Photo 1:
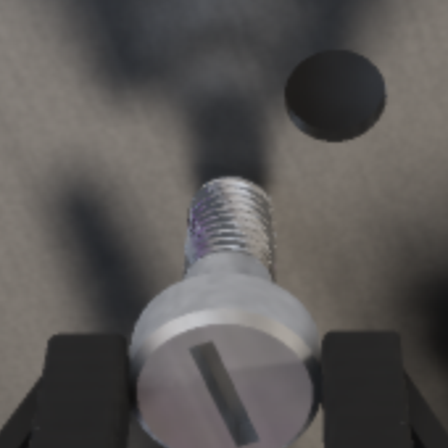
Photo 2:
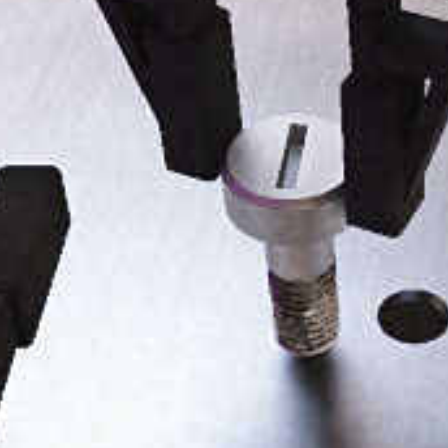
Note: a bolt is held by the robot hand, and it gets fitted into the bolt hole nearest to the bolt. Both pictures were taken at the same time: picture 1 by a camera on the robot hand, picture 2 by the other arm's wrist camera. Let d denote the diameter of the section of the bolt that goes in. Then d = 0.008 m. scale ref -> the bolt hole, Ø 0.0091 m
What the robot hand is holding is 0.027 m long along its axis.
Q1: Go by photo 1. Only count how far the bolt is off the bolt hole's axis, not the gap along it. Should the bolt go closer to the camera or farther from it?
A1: Closer

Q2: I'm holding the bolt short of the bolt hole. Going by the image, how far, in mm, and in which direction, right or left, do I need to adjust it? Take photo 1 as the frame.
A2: 10 mm, right

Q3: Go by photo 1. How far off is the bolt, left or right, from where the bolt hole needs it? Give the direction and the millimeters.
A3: 10 mm left

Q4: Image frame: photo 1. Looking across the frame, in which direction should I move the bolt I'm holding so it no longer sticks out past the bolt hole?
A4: To the right.
